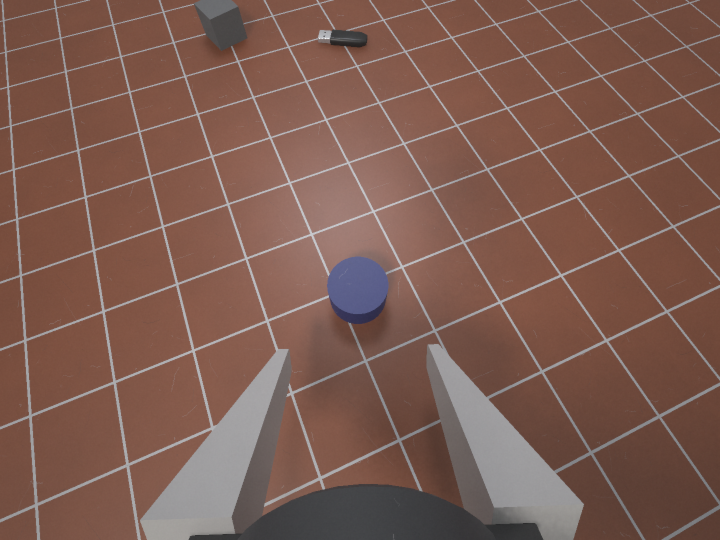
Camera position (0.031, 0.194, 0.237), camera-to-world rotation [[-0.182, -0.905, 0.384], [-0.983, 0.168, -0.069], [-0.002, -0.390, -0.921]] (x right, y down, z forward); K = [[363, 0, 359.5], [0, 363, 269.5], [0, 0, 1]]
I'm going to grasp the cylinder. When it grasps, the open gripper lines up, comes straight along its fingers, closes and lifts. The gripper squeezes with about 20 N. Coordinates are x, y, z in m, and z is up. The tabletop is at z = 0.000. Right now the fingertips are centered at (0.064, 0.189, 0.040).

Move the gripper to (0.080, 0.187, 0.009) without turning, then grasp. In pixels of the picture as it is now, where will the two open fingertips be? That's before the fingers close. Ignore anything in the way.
(299, 340) and (415, 337)

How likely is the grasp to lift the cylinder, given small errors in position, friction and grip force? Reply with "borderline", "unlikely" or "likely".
unlikely

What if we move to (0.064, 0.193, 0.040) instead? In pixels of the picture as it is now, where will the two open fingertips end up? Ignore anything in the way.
(283, 360) and (419, 356)

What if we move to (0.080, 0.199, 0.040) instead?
(268, 332) and (401, 327)

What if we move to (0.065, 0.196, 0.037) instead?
(278, 359) and (412, 355)
